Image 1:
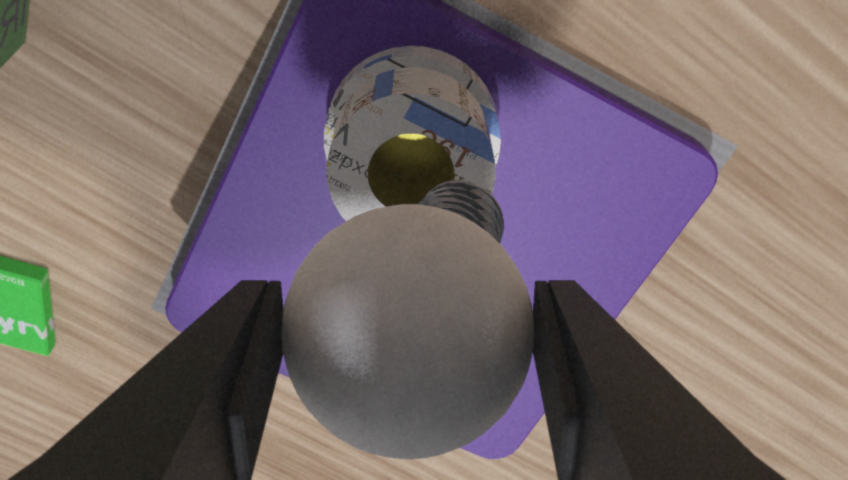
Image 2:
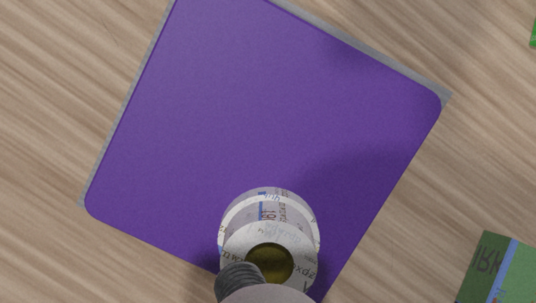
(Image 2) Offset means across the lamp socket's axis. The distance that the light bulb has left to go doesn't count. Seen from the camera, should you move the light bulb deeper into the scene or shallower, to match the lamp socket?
Deeper
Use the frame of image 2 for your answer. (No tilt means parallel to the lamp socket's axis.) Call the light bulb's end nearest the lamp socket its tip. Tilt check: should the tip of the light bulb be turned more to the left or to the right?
right
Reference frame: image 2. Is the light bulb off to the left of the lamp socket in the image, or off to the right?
It's off to the left.
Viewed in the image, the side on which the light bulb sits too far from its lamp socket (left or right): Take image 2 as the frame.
Left
